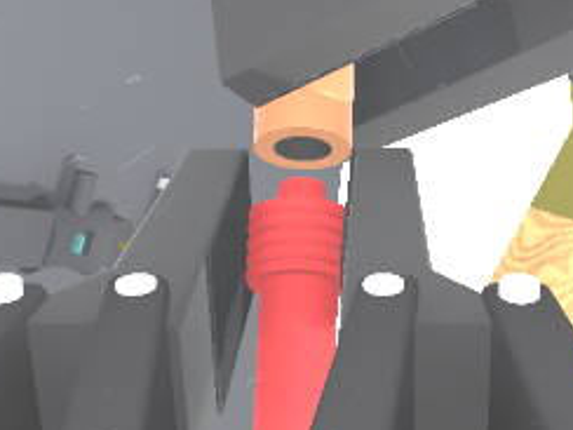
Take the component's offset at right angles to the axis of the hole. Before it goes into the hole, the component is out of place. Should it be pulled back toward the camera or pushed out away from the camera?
Pulled back
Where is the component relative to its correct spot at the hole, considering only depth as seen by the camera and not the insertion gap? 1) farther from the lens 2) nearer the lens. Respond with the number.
1
